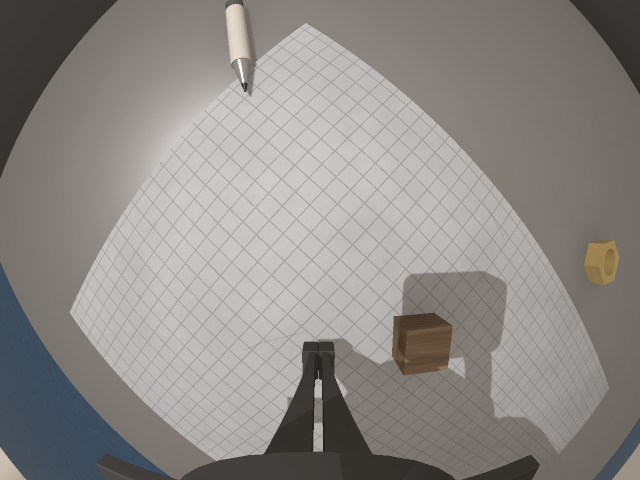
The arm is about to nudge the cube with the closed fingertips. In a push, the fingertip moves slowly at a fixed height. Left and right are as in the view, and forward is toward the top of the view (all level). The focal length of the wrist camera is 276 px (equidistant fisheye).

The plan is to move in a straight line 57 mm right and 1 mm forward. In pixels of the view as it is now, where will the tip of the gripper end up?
(412, 349)

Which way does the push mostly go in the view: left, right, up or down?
right

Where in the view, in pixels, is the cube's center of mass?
(420, 342)

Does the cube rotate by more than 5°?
No.
